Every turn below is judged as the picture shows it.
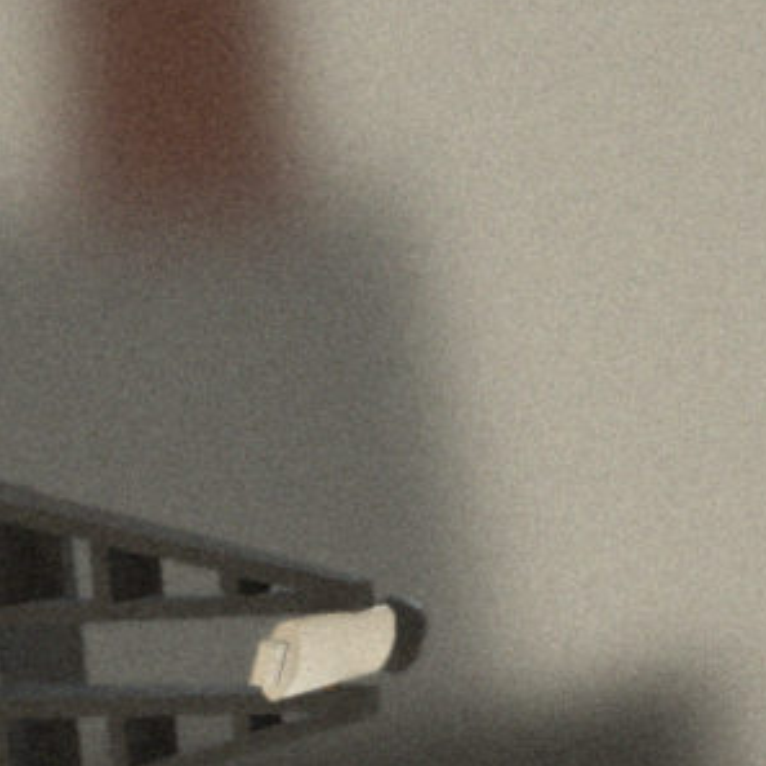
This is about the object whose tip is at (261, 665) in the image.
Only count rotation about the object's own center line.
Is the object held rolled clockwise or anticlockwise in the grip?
Clockwise

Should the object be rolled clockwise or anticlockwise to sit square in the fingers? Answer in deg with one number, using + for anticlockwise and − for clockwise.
+20
